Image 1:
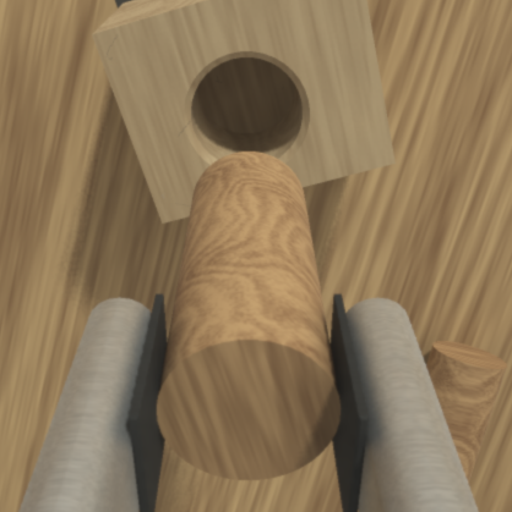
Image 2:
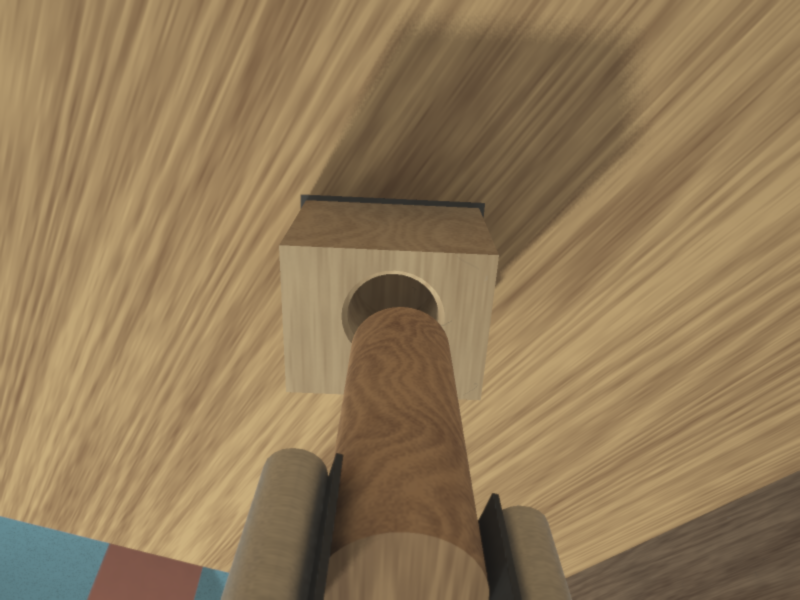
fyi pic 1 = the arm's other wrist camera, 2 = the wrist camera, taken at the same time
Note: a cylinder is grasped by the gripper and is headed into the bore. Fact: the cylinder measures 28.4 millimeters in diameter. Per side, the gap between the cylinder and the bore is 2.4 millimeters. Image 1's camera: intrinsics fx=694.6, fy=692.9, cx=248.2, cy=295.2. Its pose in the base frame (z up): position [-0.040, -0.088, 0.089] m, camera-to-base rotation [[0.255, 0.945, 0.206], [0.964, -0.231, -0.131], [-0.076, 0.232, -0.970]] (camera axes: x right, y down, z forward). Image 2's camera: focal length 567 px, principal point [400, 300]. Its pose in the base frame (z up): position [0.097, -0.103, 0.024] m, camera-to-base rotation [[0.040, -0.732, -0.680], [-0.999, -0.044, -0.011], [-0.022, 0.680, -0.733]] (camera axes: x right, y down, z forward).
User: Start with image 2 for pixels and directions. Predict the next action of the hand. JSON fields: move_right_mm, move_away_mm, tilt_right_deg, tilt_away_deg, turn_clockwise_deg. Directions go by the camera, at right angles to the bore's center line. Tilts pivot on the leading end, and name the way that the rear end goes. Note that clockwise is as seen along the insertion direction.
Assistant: {"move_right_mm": -2.7, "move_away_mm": 10.2, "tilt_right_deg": 0, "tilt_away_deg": 0, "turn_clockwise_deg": 0}

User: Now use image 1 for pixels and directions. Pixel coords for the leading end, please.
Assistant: [248, 205]

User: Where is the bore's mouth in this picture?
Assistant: [246, 116]

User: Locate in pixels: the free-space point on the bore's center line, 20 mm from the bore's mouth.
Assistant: [247, 138]

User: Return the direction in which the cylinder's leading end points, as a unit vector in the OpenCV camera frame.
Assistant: [0.00, -0.52, 0.85]

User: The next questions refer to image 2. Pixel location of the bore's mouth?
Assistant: [392, 318]

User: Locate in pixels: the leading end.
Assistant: [400, 351]

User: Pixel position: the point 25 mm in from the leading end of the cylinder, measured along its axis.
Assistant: [400, 401]

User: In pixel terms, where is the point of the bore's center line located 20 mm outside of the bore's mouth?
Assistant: [391, 345]

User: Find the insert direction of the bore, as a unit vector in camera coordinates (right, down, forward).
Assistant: [0.01, -0.42, 0.91]

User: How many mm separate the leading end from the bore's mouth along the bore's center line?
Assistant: 41 mm

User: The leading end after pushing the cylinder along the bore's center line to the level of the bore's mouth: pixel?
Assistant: [401, 292]

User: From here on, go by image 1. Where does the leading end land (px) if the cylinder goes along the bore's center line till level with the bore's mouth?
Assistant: [247, 151]

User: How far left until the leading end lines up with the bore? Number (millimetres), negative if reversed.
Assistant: 0

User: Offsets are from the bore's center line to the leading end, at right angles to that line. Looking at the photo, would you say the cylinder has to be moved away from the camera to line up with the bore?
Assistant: No
